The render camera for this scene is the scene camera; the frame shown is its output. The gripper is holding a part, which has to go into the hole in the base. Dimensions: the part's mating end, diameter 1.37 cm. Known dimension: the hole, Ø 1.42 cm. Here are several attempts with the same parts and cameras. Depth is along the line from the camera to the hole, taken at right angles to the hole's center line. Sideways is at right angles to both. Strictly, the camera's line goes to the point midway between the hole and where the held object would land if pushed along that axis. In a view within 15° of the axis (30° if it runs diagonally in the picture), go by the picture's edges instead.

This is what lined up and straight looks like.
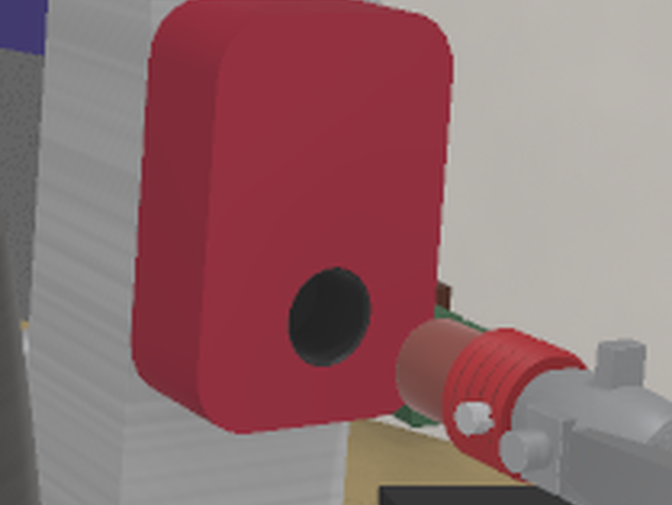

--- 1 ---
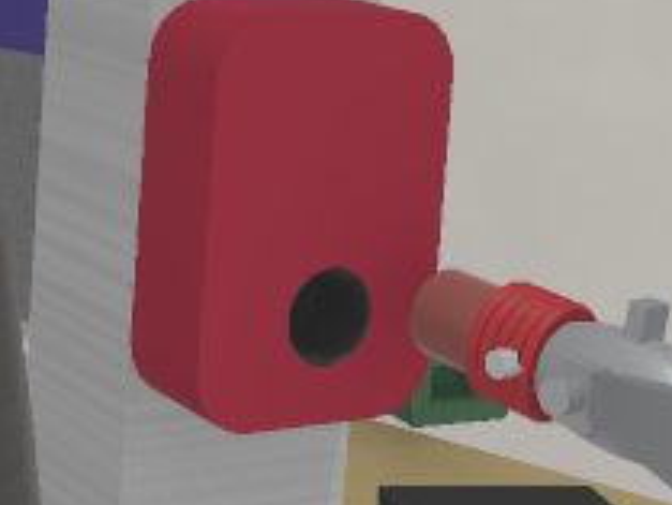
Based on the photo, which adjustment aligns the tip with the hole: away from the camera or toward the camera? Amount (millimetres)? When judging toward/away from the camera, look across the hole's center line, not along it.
Toward, 14.2 mm

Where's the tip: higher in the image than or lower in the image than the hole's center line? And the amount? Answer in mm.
Higher, 7.6 mm

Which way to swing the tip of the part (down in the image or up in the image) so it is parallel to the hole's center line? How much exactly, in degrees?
0°

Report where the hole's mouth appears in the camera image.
(329, 317)

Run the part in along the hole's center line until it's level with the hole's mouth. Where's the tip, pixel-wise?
(415, 300)

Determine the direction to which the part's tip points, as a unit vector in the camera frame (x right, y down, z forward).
[-0.58, -0.19, 0.79]

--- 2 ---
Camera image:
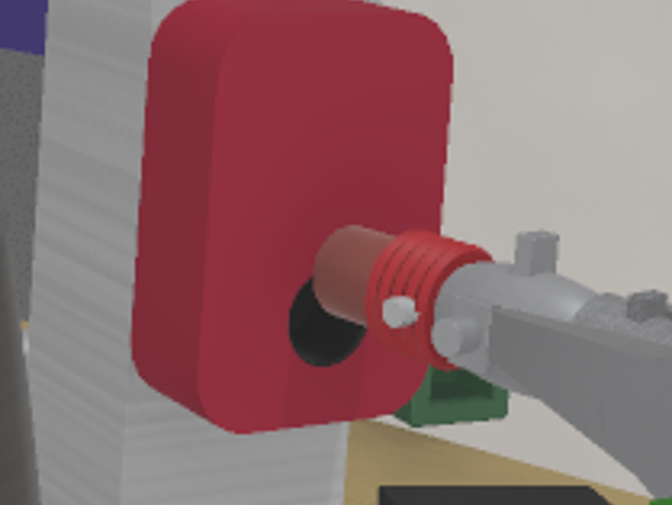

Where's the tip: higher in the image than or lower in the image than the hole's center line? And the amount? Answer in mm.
Higher, 7.4 mm

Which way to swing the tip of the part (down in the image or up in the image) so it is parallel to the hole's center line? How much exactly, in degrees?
Up, 4°

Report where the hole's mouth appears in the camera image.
(329, 317)

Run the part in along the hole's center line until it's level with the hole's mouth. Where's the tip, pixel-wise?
(339, 267)

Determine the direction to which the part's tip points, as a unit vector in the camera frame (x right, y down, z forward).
[-0.58, -0.11, 0.81]

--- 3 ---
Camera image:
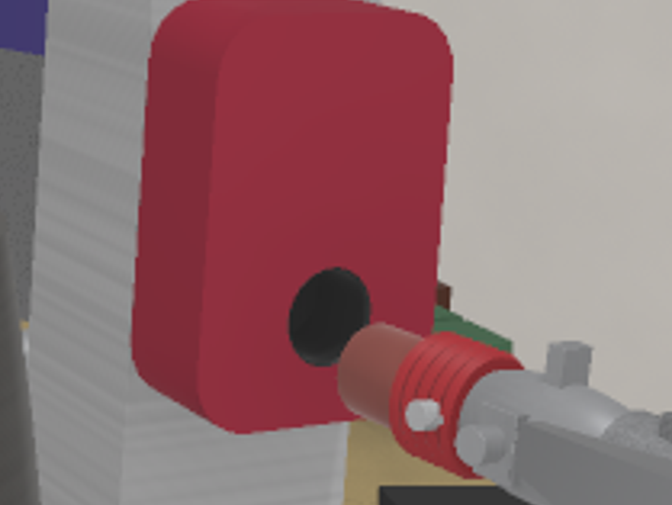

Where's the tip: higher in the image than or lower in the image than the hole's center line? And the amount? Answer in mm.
Lower, 4.2 mm

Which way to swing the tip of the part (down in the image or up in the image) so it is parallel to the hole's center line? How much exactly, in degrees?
Up, 3°

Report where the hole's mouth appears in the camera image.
(329, 317)

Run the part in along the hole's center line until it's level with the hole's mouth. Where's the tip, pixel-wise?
(325, 346)

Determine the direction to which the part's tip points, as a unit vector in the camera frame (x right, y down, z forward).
[-0.55, -0.12, 0.83]

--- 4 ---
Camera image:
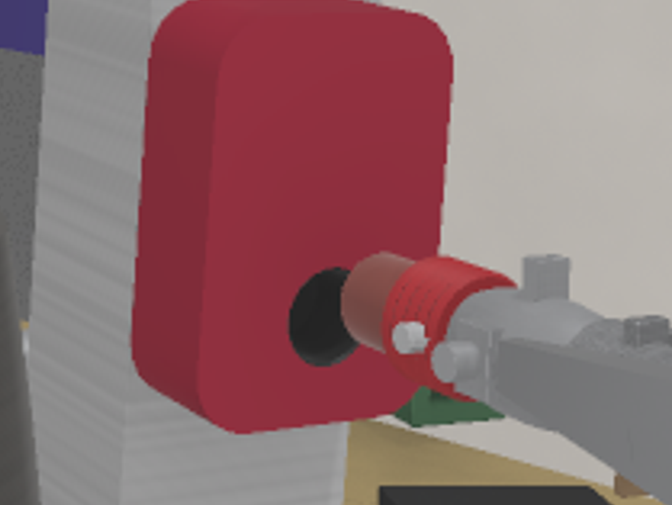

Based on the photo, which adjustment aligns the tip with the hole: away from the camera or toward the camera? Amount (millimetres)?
Away, 2.5 mm

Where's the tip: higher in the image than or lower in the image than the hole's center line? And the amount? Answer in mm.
Higher, 5.4 mm

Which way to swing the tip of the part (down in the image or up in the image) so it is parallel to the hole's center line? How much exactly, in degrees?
Up, 2°

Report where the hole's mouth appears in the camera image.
(329, 317)

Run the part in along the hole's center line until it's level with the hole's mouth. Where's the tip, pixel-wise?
(332, 279)

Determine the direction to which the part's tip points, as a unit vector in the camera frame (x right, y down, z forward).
[-0.43, -0.07, 0.90]

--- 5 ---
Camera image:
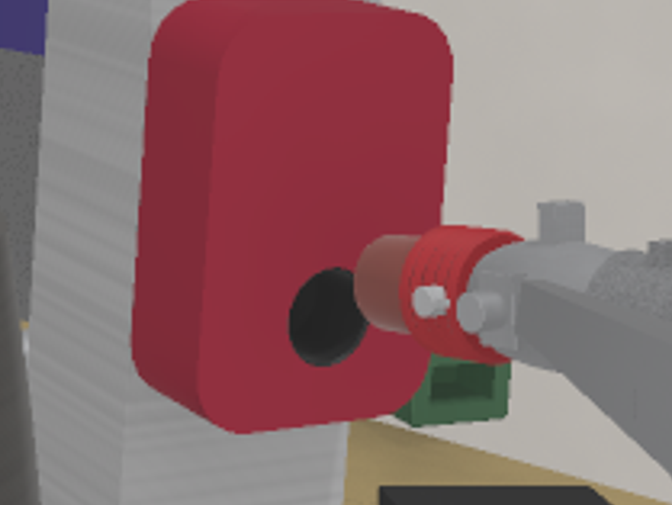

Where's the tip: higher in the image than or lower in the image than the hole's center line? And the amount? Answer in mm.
Higher, 8.3 mm

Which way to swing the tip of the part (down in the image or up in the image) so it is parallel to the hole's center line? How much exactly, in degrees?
Up, 10°

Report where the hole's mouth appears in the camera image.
(329, 317)

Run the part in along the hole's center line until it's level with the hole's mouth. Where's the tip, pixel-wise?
(335, 259)

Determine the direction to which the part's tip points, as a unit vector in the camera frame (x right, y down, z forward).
[-0.47, 0.06, 0.88]

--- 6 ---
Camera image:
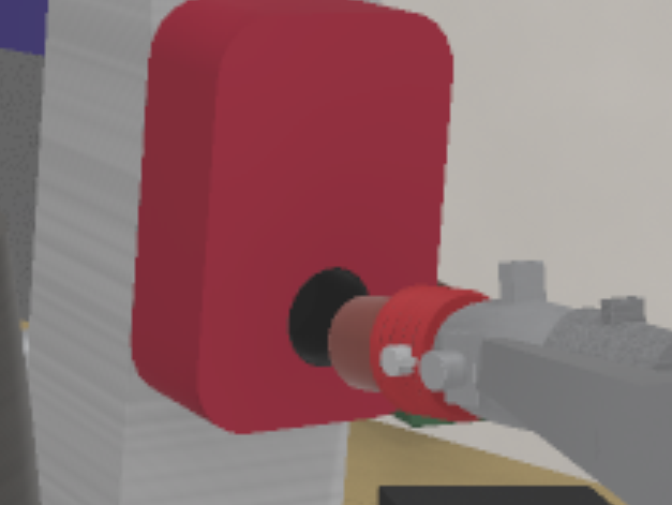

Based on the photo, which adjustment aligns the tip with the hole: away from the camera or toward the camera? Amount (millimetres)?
Toward, 1.5 mm

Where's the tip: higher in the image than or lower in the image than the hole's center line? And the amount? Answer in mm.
Lower, 1.2 mm

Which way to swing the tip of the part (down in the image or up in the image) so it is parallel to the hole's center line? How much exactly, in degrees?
Up, 11°

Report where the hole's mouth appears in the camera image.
(329, 317)

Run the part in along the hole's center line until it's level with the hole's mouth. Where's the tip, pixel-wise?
(333, 327)

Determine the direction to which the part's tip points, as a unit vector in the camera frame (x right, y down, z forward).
[-0.44, 0.09, 0.89]

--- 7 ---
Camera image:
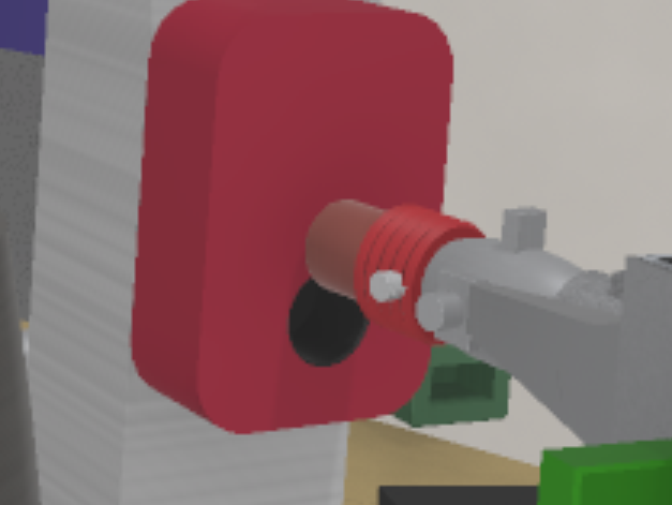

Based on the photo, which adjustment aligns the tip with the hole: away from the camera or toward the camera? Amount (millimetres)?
Away, 4.8 mm

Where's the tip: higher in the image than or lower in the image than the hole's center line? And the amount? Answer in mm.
Higher, 10.6 mm

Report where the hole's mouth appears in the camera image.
(329, 317)

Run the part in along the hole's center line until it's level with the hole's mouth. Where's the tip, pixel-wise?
(333, 241)

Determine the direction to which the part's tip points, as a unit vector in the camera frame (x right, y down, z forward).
[-0.55, -0.13, 0.83]
